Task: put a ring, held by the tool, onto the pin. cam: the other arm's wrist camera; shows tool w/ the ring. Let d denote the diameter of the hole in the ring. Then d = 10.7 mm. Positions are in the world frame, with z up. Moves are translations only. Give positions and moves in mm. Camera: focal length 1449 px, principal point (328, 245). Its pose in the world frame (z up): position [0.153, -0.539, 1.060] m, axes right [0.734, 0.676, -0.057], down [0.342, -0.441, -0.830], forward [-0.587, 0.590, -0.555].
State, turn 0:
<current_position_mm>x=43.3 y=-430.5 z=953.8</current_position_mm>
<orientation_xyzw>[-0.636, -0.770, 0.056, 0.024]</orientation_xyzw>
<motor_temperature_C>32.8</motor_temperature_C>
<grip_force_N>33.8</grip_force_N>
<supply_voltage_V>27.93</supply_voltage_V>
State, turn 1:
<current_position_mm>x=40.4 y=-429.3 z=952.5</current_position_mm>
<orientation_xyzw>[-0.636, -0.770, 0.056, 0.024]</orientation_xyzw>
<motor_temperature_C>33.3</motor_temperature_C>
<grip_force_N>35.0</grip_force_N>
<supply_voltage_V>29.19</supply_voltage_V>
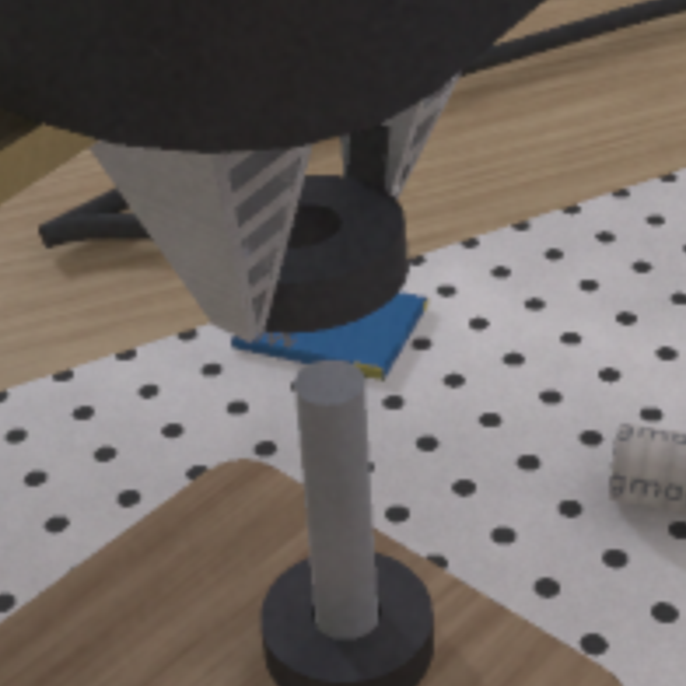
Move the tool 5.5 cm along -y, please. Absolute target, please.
x=40.4 y=-484.3 z=952.5
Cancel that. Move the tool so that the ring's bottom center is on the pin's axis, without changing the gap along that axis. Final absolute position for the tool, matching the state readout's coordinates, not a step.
x=42.8 y=-429.0 z=952.5
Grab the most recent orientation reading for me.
[-0.636, -0.770, 0.056, 0.024]
